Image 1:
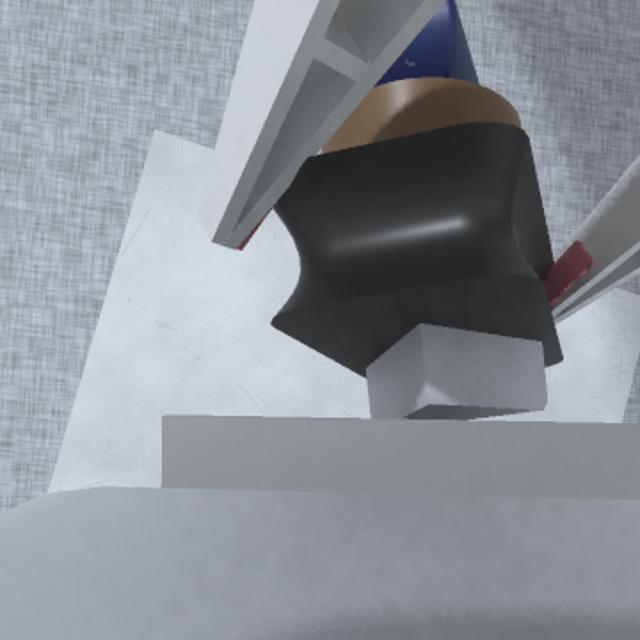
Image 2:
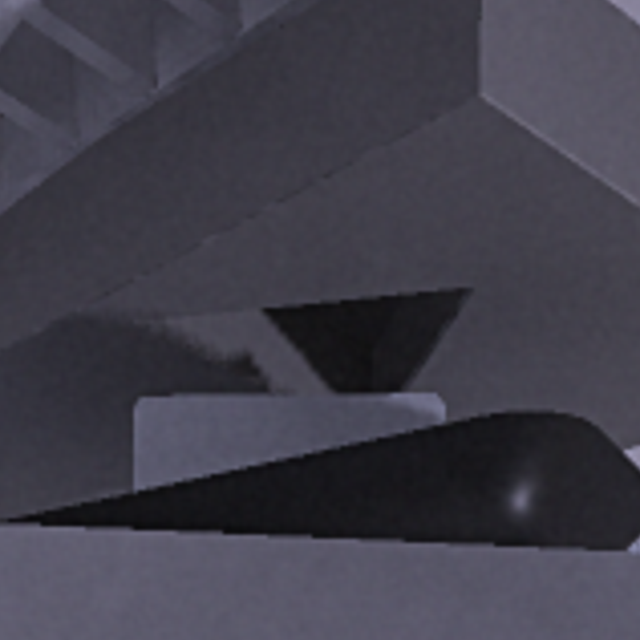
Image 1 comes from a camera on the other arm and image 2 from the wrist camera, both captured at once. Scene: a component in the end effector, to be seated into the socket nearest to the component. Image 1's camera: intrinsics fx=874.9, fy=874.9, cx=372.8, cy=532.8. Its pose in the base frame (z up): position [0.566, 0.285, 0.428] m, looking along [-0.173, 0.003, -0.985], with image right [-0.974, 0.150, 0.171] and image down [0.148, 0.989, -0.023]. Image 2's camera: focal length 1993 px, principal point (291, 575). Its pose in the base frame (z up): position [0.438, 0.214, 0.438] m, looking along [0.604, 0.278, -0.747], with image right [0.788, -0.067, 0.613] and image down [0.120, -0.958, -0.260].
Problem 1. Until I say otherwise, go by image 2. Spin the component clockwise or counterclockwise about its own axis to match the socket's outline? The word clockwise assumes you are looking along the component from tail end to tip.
Counterclockwise

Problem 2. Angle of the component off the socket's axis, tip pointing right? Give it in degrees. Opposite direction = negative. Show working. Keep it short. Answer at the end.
Tip at (285, 427)
10 mm back along its center line: (289, 542)
If it were straight, that would be at (280, 538)
The difference has a component of 9.3 px right
At about 12.44 px/mm, that's 9.3 / 12.44 = 0.7 mm
Its tail end leans asin(0.7 / 10) = 4° that way, so its tip points left
So: -4

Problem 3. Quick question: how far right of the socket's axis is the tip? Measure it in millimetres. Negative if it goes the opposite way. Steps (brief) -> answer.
Tip at (285, 427), socket at (326, 354)
Gap along the axis ≈ 5.2 mm
Pushed straight in, it lands at (288, 371)
Its miss has a component of 37.4 px left
Scale that way ≈ 12.13 px/mm
Offset = 37.4 / 12.13 = 3.1 mm
So: -3.1

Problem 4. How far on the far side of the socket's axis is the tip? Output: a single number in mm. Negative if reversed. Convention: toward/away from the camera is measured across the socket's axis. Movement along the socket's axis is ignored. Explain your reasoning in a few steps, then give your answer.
Image 2: tip at (285, 427), socket at (326, 354)
Image 1: tip at (449, 416), socket at (453, 453)
Let g be the gap along the axis, d the offset away from image 2's camera, and s the offset to the right in image 2
s ≈ -3.1 mm
In image 2 it looks 6.1 mm out along the axis: 0.87 g + 0.49 d + 0.01 s = 6.1
In image 1 it looks -0.6 mm across the axis (right is positive): -0.79 d - 0.61 s = -0.6
Solving: g = 5.3 mm, d = 3.2 mm
So: +3.2

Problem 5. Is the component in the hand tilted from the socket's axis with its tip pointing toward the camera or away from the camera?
Toward

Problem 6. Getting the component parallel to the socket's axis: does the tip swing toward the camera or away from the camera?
Away

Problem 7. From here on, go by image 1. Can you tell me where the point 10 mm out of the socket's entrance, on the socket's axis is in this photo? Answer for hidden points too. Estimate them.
(454, 373)

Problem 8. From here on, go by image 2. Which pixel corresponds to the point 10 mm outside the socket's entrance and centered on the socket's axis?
(322, 464)

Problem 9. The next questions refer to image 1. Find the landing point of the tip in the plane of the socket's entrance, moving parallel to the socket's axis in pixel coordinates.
(448, 456)

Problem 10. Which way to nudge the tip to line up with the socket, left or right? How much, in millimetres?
0.6 mm right
